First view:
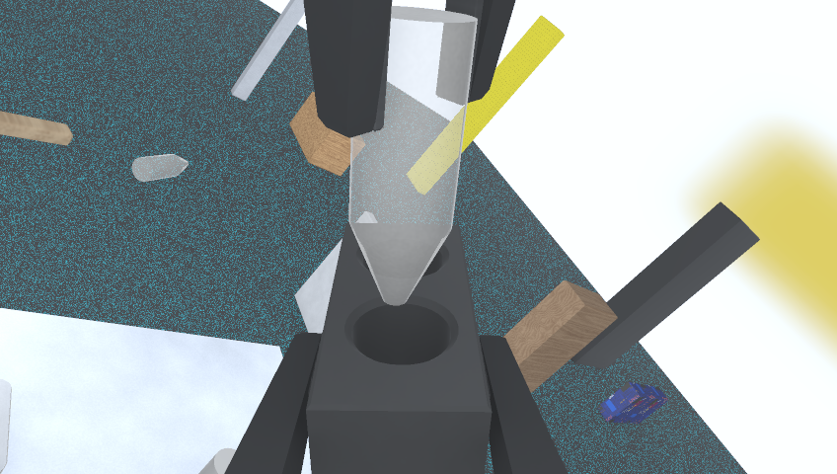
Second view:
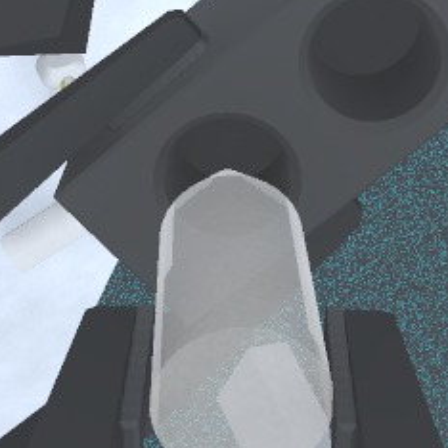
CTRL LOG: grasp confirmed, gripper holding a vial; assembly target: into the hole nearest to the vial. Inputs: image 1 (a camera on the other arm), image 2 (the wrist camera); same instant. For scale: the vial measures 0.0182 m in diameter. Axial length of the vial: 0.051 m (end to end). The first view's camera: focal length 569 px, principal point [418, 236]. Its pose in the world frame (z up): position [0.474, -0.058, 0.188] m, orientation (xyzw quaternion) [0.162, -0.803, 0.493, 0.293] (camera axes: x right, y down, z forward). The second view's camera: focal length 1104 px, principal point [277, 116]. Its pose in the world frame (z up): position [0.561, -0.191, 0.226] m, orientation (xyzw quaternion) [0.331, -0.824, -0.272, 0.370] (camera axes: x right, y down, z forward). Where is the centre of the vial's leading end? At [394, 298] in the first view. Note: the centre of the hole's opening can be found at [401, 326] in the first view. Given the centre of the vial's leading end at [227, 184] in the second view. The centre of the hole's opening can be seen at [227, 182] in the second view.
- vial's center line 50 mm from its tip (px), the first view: [416, 17]
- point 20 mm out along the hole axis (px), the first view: [403, 234]
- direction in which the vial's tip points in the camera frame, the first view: [-0.08, 0.89, 0.46]
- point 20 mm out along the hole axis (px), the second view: [224, 245]
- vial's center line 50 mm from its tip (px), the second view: [242, 403]
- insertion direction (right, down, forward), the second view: [-0.02, -0.35, 0.94]
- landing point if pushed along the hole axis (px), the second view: [228, 169]
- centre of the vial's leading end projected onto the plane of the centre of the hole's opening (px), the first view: [394, 321]
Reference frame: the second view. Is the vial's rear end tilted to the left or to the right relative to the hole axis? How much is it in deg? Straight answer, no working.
right, 2.9 degrees
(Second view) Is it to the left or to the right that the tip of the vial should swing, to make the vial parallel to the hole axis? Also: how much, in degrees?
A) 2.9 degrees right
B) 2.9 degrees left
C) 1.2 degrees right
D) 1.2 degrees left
A
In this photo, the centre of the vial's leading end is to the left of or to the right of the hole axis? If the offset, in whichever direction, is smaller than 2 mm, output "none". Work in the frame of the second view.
none
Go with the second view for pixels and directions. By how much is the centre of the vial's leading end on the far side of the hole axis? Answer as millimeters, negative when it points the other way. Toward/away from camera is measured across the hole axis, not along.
-2.1
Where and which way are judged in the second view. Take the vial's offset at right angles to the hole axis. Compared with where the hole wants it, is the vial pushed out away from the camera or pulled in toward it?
Pulled in
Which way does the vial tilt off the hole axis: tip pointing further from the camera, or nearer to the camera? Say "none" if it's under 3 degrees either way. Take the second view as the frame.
none
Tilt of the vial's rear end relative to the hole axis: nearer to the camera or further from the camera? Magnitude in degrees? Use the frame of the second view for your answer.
further, 1.4 degrees
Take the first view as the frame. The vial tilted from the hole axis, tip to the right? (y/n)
no
